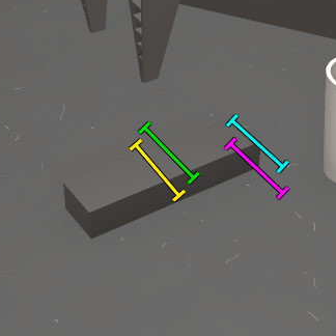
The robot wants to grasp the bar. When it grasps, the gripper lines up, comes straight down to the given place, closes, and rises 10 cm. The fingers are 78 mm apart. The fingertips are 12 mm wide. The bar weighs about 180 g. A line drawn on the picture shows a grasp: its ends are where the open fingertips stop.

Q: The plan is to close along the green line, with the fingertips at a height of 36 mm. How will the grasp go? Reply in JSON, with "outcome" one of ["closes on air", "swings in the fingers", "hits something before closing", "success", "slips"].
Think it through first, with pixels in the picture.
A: Open fingertips: [144, 127] and [193, 177]
Way in: clear.
Between the pads: nothing. They close 8 mm short of it.
Answer: {"outcome": "closes on air"}
